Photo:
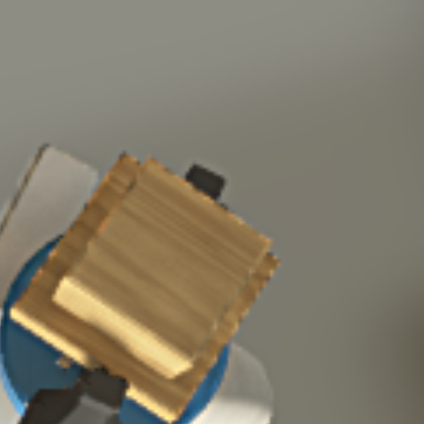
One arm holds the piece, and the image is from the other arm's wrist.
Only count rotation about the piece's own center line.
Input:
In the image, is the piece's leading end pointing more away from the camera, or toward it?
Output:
Toward
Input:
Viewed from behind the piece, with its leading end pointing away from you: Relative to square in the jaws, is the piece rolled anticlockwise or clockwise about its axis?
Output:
Anticlockwise
